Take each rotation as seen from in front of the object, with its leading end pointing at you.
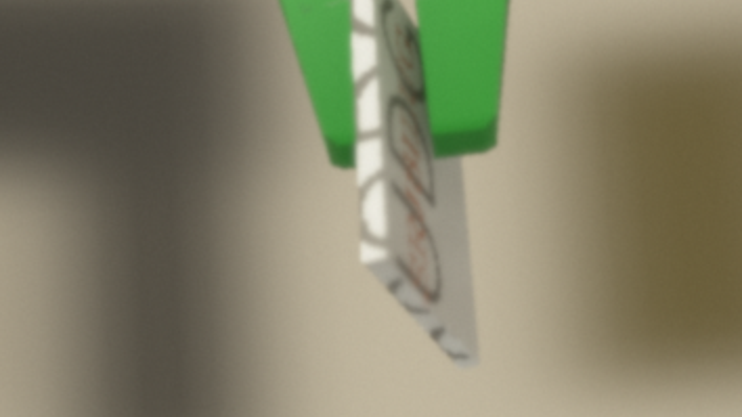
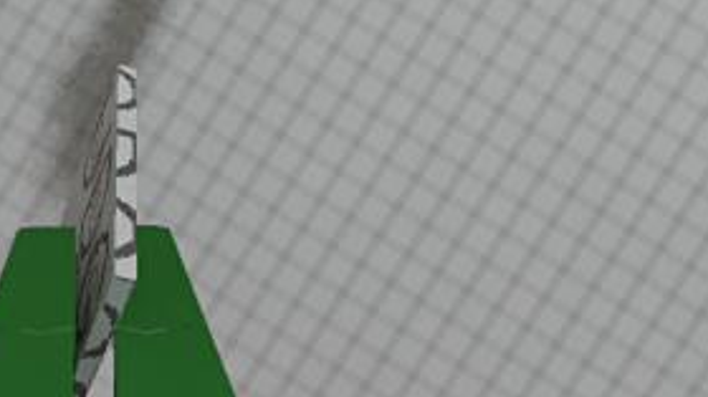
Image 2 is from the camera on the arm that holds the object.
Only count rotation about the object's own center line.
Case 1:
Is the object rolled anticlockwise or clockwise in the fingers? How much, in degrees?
17° anticlockwise

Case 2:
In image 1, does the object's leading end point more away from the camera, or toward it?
toward

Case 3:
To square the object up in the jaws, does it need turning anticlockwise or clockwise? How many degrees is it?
17° clockwise
